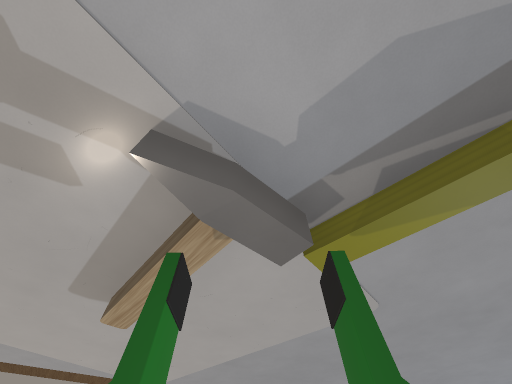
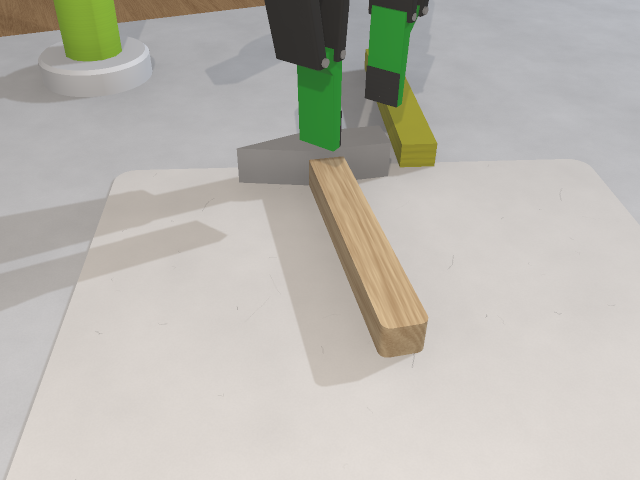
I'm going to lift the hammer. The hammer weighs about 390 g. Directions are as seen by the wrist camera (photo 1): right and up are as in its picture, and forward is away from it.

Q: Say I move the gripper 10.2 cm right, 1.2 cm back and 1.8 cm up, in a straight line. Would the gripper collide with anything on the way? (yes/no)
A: no

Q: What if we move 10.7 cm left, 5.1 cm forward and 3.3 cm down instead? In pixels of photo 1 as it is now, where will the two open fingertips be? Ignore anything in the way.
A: (55, 291) and (147, 290)

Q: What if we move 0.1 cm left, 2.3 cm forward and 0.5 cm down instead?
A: (197, 264) and (309, 263)
